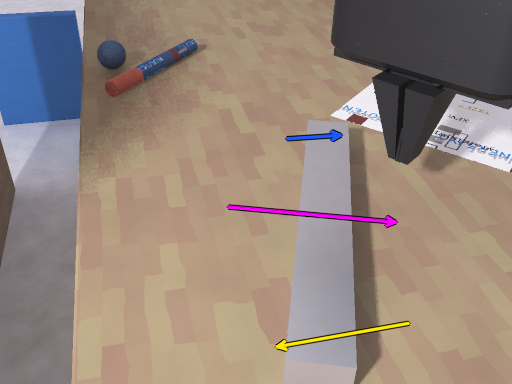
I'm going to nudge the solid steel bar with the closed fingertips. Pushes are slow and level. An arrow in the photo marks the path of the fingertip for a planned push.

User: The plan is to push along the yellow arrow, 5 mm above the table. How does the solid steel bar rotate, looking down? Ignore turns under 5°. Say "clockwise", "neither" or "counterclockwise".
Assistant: clockwise
